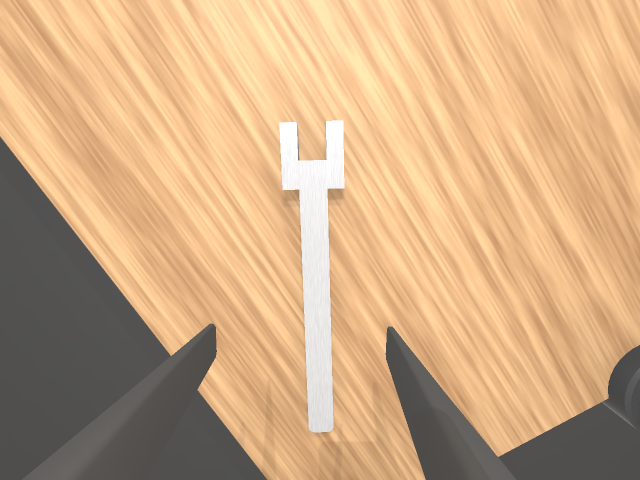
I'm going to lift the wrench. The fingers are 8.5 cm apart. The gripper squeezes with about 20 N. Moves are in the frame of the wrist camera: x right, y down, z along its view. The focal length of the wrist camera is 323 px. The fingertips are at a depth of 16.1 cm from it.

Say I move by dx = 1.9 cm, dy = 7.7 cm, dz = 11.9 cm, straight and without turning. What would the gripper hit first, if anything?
Nothing

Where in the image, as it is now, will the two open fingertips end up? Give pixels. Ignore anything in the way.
(281, 386) and (379, 387)

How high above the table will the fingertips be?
2.5 cm
